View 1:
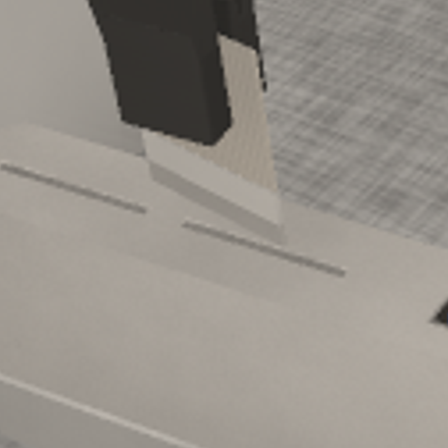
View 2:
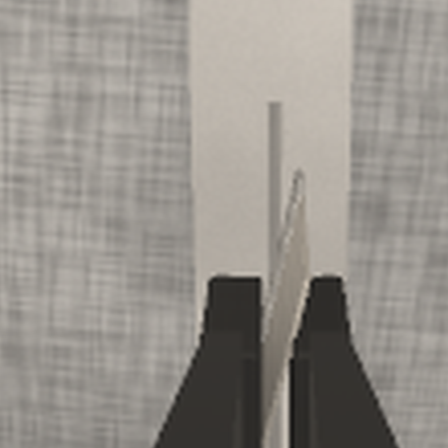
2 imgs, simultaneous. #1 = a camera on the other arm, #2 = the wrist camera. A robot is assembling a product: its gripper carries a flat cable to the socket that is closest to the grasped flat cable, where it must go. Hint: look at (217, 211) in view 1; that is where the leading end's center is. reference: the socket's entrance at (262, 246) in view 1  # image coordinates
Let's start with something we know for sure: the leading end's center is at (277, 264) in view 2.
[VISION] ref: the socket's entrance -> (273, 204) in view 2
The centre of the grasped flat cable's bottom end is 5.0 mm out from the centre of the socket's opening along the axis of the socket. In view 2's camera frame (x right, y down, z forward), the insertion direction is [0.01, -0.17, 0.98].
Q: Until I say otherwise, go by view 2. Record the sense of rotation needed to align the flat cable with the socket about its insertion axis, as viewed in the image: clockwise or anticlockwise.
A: anticlockwise
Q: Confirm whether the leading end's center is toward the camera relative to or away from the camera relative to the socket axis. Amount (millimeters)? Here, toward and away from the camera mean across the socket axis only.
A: 7.0 mm away
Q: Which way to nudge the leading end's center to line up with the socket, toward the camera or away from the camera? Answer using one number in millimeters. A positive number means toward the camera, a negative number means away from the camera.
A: +7.0
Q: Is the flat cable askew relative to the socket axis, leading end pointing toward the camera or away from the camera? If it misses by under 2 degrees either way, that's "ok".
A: ok
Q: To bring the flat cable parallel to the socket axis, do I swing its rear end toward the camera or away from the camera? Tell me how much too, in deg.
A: 1 degree toward
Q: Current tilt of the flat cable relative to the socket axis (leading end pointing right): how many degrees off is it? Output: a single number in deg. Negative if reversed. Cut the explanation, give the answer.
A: -1
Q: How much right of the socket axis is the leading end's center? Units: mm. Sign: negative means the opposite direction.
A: +0.8
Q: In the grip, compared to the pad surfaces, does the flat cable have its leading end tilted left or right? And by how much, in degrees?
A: 0 degrees
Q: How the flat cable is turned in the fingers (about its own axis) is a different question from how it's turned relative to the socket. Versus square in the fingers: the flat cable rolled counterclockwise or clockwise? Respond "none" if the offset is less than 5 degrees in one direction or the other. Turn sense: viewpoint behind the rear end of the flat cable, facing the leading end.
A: Clockwise
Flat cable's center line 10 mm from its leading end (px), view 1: (207, 158)
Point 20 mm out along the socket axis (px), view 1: (248, 139)
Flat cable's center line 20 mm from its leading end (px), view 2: (277, 334)
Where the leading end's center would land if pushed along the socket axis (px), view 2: (277, 251)
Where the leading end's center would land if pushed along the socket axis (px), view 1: (221, 236)
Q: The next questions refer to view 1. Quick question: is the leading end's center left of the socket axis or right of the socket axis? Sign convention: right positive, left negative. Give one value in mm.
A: -5.9
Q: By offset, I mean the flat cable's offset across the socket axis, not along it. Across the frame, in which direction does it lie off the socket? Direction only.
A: left
